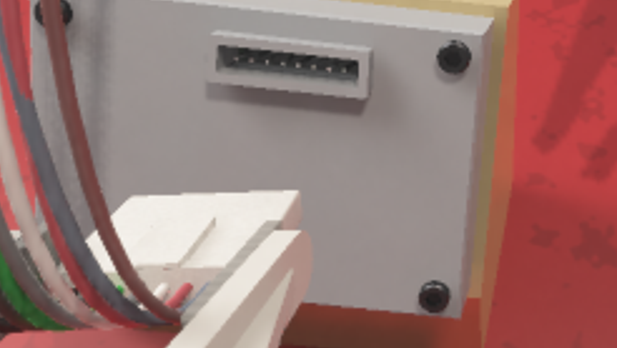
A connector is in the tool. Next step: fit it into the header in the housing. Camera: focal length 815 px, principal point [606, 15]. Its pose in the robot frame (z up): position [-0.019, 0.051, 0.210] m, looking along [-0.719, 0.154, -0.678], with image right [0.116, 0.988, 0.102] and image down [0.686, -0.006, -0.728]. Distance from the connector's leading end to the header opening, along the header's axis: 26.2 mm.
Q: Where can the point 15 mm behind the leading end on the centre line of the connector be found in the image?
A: [180, 255]
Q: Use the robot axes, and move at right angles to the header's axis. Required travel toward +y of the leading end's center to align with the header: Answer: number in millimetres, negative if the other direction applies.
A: 2.4
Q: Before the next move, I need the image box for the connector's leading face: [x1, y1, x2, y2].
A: [130, 189, 303, 226]
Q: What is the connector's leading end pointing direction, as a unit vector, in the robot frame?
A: [-0.87, 0.06, -0.49]
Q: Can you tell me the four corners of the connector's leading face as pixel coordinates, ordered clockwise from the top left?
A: [130, 195], [300, 189], [303, 219], [135, 226]
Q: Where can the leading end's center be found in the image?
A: [218, 207]
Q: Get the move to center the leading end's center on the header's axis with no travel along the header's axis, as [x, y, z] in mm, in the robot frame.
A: [-8.6, 2.4, 14.7]
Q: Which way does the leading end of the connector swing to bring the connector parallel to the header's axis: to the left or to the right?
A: Right
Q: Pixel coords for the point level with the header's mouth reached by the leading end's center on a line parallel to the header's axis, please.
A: [279, 150]
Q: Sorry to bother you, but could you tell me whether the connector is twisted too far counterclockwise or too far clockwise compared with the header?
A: Counterclockwise
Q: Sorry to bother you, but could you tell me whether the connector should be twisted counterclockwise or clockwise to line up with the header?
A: Clockwise
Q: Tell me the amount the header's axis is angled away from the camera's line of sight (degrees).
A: 26
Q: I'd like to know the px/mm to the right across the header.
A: 5.2
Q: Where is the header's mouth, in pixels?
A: [287, 66]
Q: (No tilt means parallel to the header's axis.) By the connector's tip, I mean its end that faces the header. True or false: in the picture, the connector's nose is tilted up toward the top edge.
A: True
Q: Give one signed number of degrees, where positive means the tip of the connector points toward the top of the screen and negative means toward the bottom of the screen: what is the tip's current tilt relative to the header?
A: 2
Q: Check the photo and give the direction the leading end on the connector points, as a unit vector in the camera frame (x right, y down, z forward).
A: [-0.09, -0.24, 0.97]
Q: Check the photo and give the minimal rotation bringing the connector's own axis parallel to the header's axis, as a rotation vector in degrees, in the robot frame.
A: [2, -2, -4]
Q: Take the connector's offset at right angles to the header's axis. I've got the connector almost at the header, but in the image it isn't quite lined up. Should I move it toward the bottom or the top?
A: top
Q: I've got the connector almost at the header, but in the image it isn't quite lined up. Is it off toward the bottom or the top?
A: bottom
